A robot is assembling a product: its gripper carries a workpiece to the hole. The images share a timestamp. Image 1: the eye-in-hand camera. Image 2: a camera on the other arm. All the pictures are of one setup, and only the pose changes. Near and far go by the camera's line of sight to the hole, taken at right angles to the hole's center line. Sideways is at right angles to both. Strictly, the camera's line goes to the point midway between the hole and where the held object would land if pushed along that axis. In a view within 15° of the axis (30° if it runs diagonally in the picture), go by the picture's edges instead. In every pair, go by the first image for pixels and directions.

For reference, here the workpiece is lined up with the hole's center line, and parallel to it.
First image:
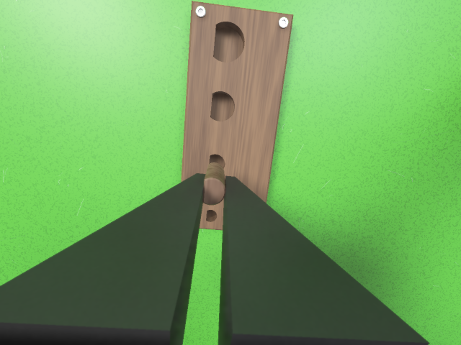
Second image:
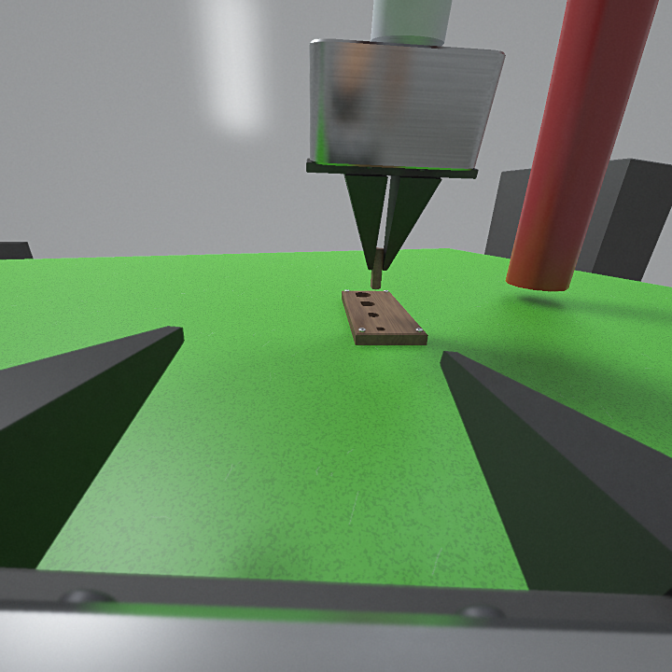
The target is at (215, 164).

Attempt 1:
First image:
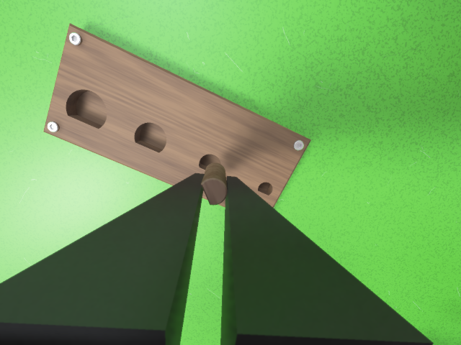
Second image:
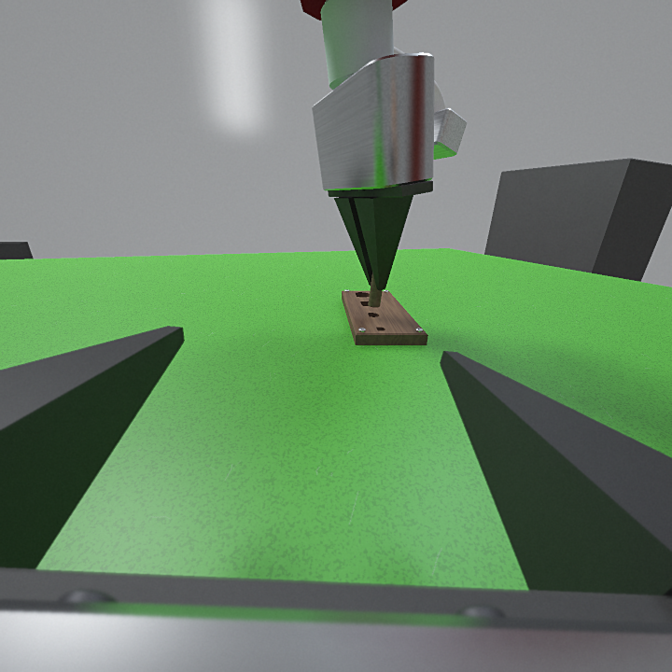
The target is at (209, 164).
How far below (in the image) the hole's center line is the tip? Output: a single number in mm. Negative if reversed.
2

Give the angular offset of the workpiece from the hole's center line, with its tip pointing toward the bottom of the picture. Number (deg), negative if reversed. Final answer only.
3

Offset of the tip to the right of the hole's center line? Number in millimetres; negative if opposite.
3

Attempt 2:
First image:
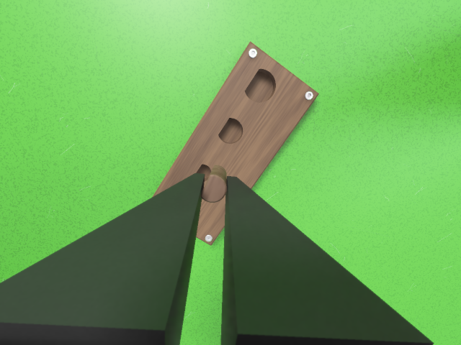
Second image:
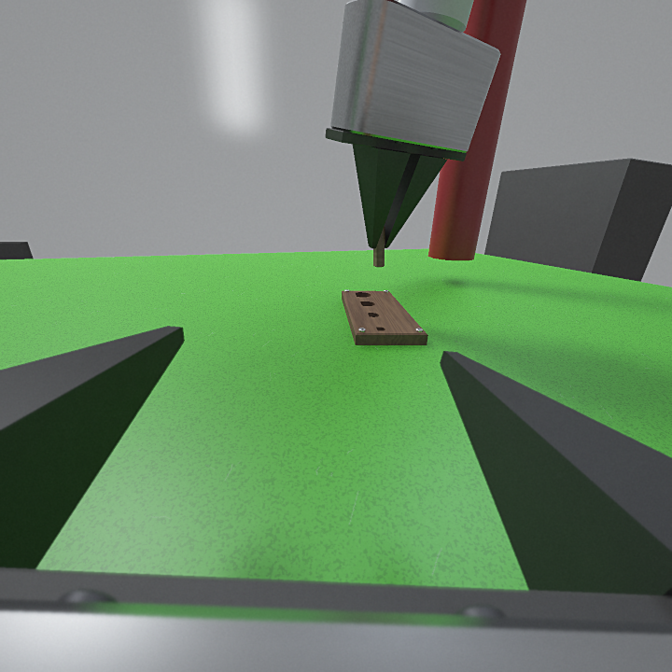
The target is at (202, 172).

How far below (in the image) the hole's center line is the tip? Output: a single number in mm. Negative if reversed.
-8

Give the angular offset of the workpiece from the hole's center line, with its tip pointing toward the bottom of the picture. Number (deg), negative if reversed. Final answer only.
4

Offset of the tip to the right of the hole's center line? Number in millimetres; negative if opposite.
10

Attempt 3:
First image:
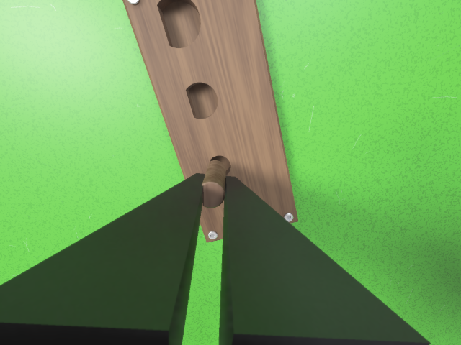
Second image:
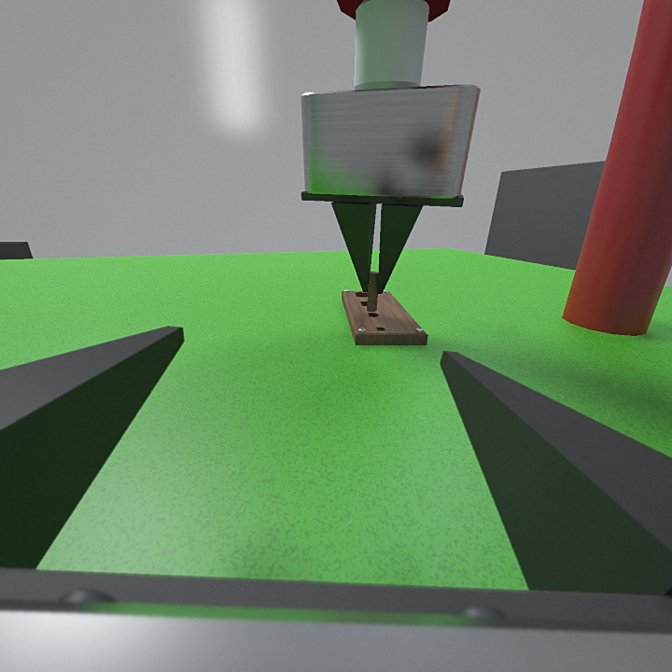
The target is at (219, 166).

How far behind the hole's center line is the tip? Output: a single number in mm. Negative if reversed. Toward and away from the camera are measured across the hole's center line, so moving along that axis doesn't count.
1

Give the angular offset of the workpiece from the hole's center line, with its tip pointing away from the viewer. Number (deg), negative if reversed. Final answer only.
1

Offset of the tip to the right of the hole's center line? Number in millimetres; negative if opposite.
-2

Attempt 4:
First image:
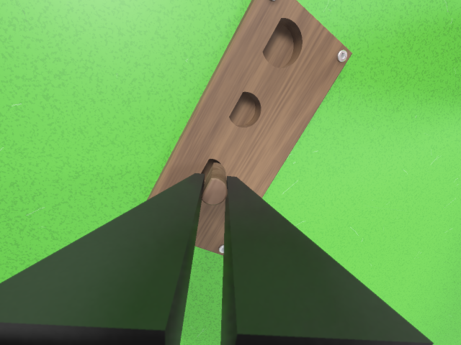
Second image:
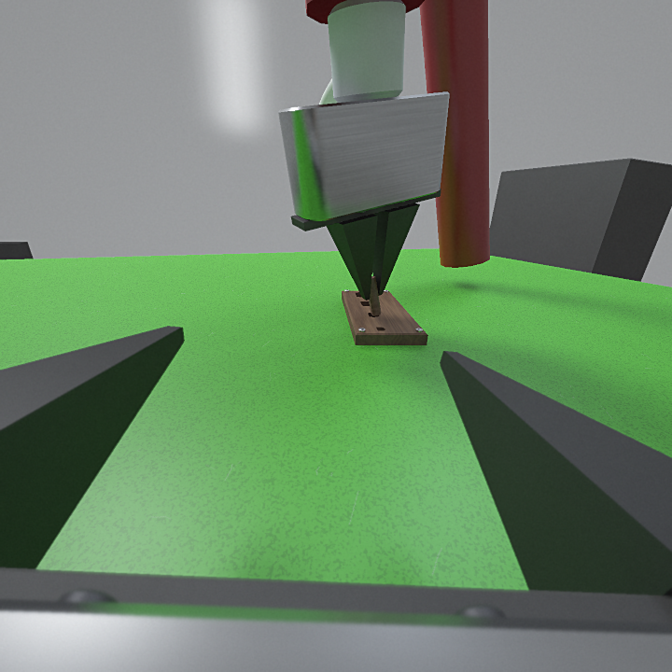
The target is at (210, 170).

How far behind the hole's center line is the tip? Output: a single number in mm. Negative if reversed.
2

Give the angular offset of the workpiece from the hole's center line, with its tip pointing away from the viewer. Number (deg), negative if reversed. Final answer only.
11

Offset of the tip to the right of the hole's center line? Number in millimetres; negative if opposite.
1

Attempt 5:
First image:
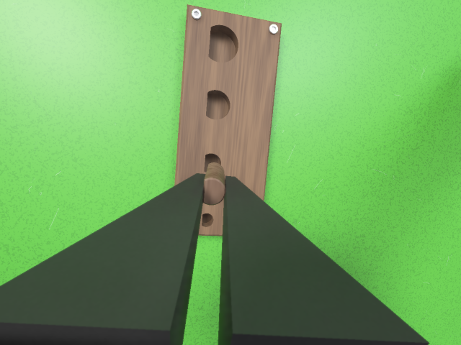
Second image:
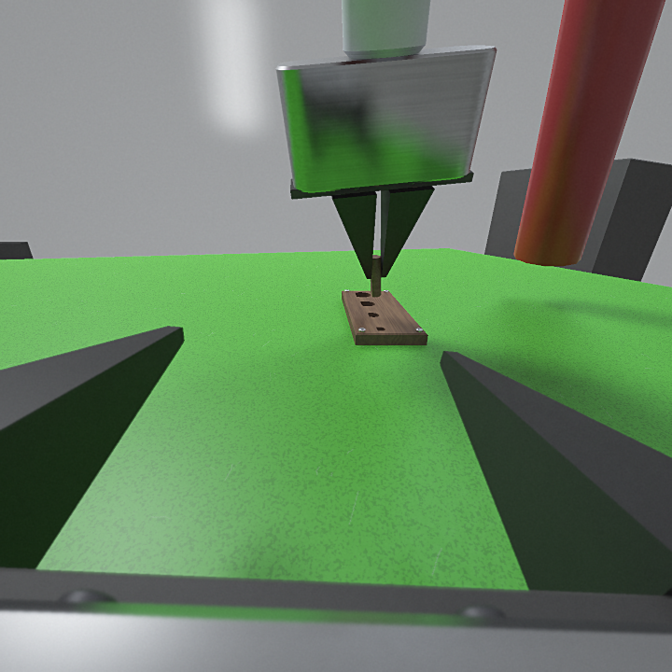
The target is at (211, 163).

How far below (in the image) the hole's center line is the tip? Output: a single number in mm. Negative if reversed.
4

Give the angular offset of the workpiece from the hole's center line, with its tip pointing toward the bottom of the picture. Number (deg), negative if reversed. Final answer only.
-7

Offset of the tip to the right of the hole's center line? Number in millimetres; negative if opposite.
0
